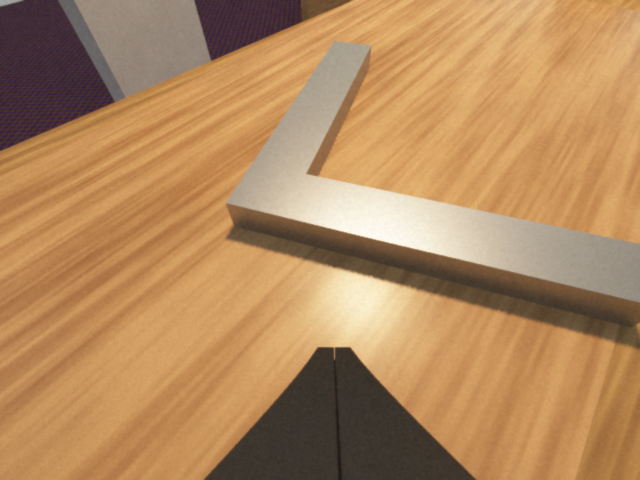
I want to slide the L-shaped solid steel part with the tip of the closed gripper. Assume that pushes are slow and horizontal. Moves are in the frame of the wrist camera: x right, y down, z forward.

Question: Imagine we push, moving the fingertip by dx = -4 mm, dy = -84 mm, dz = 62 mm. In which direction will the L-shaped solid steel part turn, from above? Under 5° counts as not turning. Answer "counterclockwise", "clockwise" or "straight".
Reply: clockwise
